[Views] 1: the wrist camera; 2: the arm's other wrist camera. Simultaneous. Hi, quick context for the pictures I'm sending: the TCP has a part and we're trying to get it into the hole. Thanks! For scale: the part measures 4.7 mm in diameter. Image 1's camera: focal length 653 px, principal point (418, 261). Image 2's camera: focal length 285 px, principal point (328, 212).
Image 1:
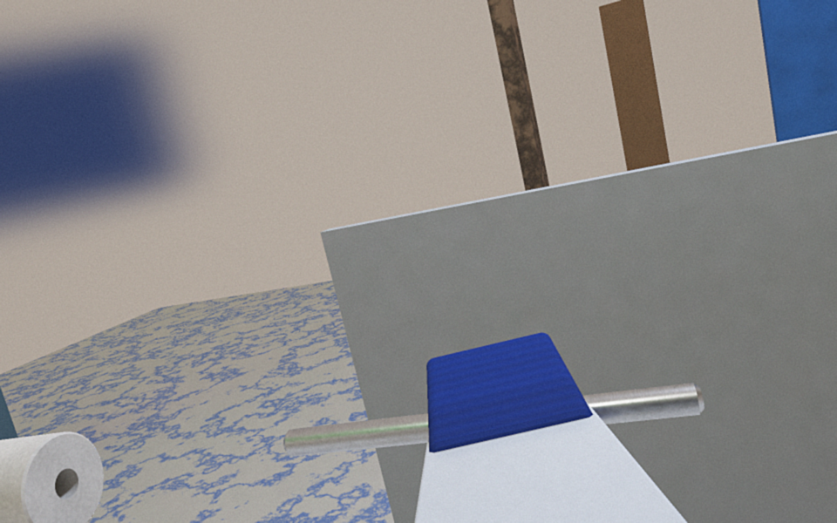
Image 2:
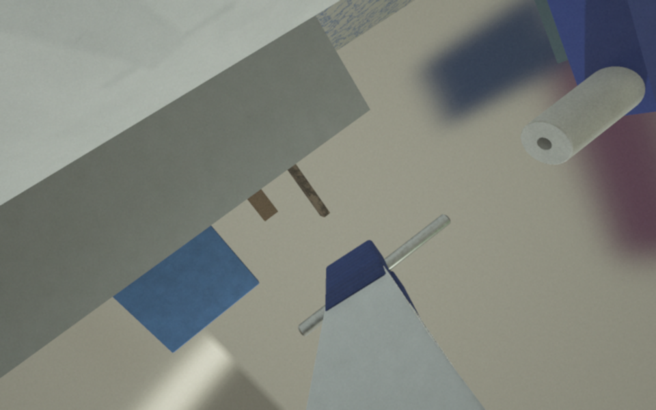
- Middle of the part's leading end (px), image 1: (287, 443)
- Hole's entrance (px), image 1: (66, 483)
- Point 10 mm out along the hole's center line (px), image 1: (109, 479)
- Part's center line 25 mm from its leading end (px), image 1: (423, 428)
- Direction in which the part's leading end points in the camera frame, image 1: [-0.95, 0.17, 0.27]
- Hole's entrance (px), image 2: (544, 143)
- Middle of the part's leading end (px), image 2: (447, 218)
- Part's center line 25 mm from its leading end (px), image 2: (395, 258)
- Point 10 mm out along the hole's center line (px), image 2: (524, 159)
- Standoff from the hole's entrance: 46 mm
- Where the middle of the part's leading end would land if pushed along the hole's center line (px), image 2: (537, 148)
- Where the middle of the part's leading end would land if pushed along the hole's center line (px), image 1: (77, 466)
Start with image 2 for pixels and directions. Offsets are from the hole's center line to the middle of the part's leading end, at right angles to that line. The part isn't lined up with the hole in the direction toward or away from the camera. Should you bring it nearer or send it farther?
Nearer
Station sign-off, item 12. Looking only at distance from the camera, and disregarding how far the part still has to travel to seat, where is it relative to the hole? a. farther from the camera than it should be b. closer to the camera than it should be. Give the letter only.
a
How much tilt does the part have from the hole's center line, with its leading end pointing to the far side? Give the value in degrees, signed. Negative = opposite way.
0.0
